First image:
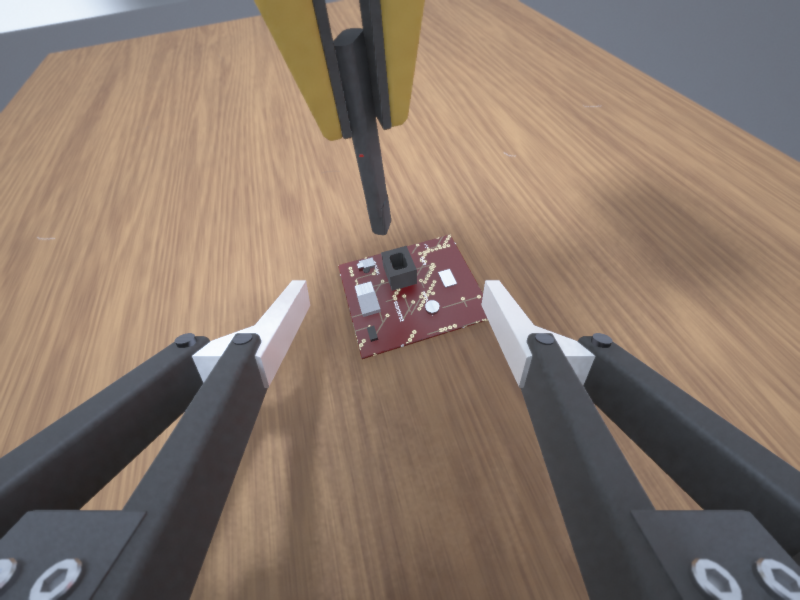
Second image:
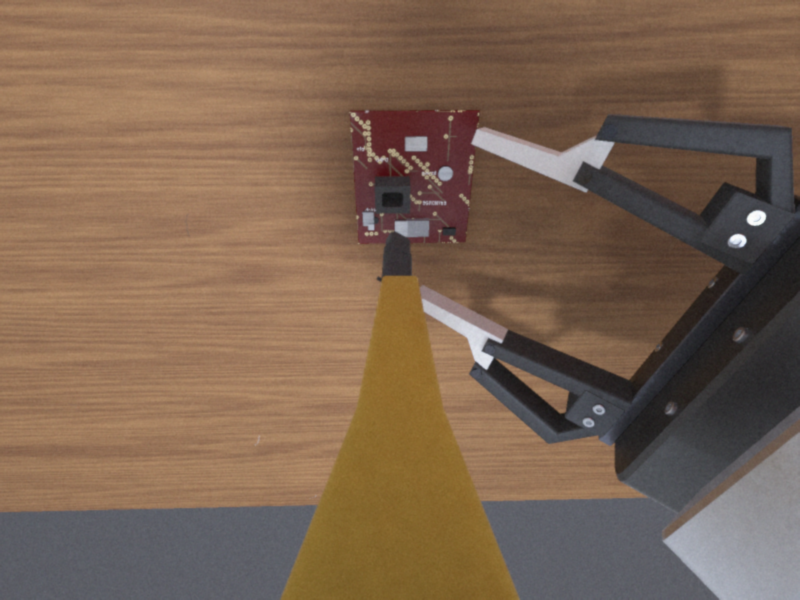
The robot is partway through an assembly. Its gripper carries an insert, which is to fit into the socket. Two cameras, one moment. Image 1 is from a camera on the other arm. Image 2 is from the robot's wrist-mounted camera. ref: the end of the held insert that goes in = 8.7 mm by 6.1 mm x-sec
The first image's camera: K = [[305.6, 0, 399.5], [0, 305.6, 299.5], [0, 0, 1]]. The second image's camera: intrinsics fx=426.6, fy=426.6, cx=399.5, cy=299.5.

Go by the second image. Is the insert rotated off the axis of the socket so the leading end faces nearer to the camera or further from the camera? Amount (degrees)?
nearer, 1 degree
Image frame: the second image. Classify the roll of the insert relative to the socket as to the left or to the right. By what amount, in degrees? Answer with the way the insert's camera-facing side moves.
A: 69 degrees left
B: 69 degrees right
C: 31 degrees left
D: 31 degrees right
D
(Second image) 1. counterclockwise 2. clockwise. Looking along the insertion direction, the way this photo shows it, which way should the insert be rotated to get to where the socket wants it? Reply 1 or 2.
1
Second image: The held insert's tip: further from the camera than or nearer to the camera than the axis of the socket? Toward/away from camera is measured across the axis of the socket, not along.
further
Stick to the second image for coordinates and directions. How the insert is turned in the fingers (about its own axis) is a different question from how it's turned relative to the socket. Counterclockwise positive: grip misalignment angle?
-31°
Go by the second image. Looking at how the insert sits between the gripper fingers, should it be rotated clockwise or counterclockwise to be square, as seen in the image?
Counterclockwise
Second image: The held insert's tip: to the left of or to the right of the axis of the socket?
right
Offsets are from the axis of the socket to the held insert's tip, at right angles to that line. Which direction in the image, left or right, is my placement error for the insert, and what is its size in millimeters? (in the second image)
Right, 1.7 mm
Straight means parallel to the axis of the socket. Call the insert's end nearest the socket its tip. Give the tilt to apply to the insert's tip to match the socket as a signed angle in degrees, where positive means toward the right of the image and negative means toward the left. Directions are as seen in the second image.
-2°
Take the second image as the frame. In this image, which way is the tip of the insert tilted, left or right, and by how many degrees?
Right, 2 degrees
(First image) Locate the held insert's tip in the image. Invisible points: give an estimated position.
[382, 228]
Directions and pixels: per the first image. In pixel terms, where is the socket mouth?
[398, 260]
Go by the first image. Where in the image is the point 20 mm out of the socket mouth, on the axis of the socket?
[395, 228]
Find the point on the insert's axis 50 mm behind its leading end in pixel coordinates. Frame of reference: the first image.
[354, 76]
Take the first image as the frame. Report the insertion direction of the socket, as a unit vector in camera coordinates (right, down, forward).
[0.06, 0.53, 0.85]
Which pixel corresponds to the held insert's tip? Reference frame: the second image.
[398, 239]
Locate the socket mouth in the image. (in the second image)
[392, 200]
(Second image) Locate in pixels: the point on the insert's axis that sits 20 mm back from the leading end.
[397, 268]
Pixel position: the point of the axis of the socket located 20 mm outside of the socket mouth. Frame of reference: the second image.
[393, 222]
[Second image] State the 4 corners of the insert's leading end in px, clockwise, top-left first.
[393, 230], [409, 238], [402, 247], [386, 239]
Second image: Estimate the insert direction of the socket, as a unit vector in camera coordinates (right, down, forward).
[-0.02, -0.61, 0.79]
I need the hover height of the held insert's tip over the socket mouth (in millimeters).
23.6 mm
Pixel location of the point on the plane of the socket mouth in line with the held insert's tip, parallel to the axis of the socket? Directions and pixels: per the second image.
[397, 211]
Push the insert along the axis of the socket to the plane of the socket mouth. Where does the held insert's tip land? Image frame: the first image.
[388, 267]
